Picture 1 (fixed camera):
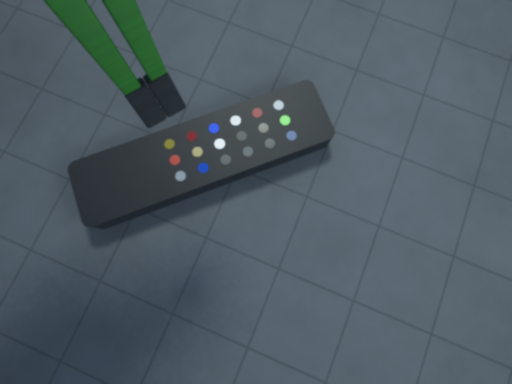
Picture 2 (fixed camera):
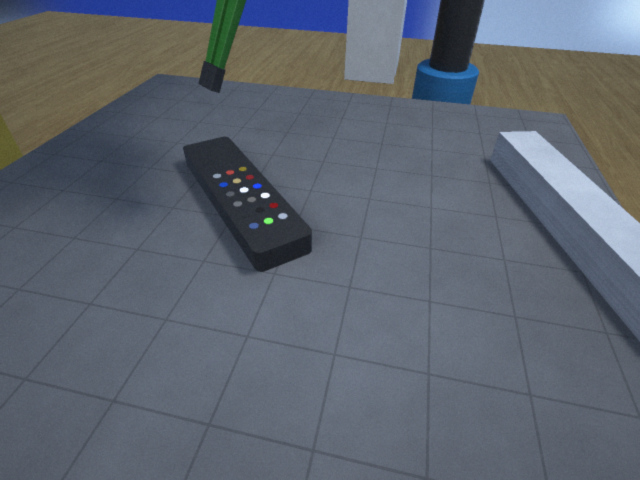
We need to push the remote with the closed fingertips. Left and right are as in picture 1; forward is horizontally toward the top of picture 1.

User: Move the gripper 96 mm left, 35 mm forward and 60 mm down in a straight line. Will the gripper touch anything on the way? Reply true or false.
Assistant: false
